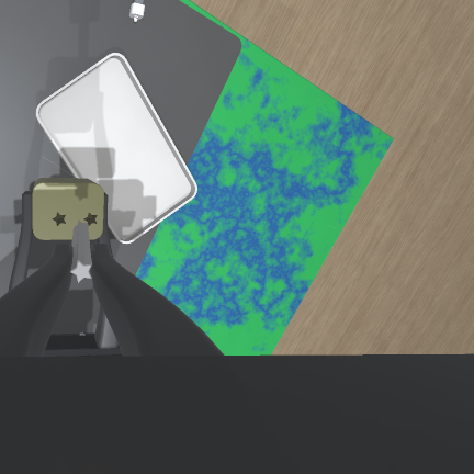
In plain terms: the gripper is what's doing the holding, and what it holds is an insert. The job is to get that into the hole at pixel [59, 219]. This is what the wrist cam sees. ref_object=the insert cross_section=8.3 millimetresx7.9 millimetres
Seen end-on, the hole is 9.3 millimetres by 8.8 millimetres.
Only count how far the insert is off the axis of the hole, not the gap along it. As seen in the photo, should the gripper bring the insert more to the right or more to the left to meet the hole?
It should bring it more to the left.
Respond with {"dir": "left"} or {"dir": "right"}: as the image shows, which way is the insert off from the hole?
{"dir": "right"}
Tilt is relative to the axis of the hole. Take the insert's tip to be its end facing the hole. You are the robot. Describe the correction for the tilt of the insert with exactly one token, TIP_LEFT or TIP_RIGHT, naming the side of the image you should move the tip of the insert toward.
TIP_LEFT
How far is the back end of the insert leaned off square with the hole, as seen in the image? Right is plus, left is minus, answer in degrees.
-6°
